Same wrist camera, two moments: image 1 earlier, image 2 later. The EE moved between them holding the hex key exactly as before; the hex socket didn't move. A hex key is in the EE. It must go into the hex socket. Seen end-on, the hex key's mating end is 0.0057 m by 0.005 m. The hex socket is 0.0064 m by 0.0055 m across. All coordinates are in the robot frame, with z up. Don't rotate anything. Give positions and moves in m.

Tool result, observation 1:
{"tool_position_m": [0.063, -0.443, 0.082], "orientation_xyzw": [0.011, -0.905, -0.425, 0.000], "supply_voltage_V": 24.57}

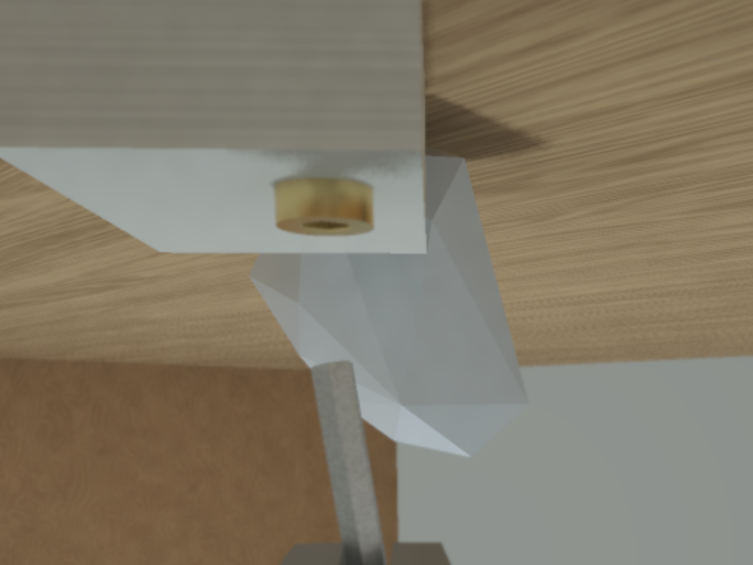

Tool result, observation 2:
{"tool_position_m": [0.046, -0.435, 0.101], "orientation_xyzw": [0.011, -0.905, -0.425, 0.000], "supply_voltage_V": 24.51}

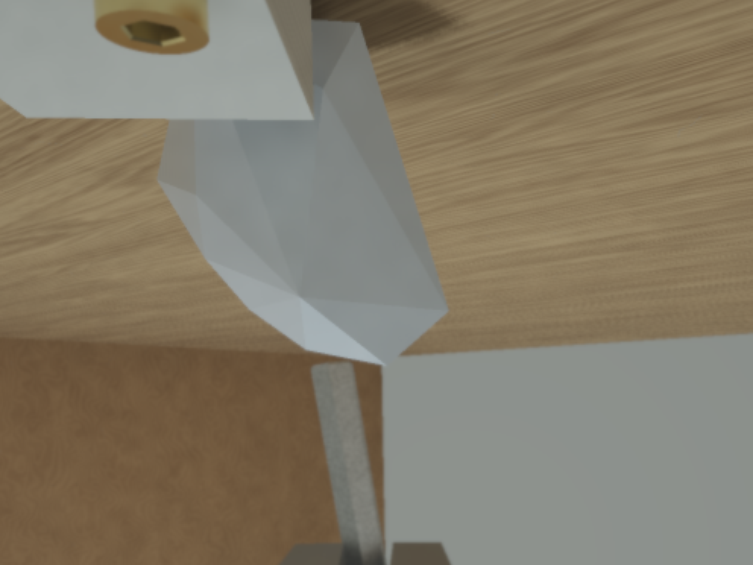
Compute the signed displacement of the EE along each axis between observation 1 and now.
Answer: [-0.017, 0.008, 0.019]

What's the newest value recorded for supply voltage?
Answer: 24.51 V

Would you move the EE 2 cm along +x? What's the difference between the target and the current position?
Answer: [0.020, 0.000, 0.000]
